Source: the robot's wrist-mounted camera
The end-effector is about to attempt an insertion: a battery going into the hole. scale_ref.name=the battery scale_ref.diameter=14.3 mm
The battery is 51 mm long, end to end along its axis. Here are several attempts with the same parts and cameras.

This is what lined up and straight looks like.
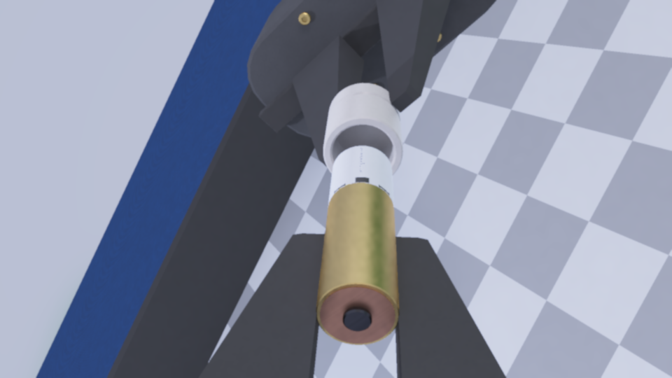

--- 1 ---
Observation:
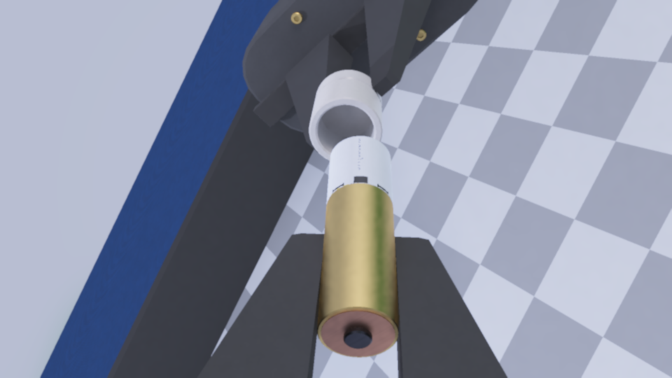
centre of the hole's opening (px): (345, 132)
